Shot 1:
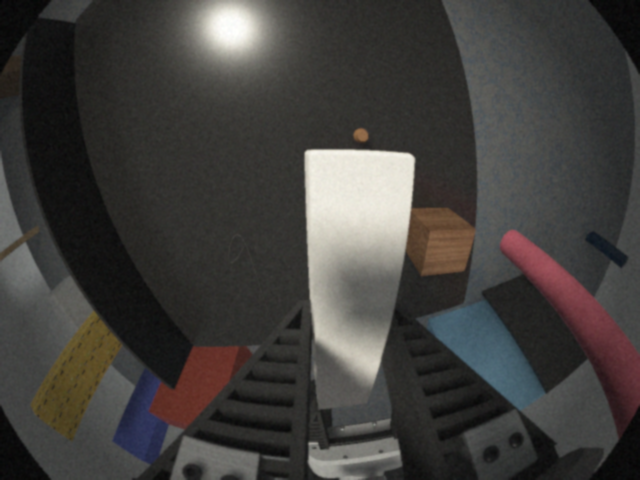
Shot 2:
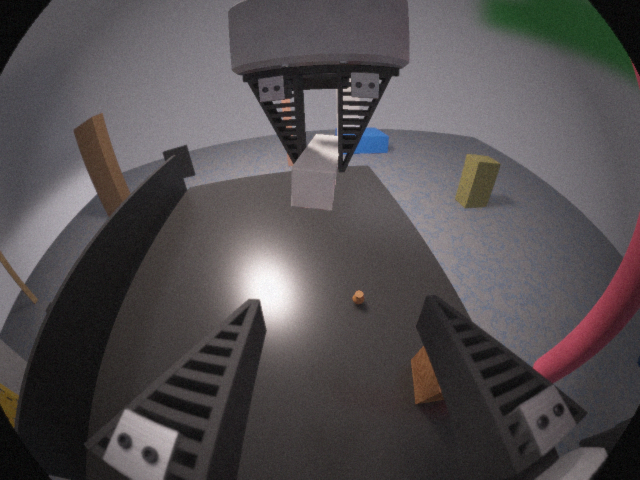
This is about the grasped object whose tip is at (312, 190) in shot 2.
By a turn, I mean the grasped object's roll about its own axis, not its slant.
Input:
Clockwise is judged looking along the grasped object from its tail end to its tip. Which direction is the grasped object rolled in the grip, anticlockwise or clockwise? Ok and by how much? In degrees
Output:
anticlockwise, 6°

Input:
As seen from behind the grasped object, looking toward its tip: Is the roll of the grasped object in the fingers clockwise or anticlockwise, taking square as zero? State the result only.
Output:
anticlockwise

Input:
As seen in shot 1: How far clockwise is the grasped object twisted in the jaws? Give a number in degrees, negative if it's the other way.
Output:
-6

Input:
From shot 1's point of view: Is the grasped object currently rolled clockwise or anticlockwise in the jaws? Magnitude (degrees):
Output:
anticlockwise, 6°
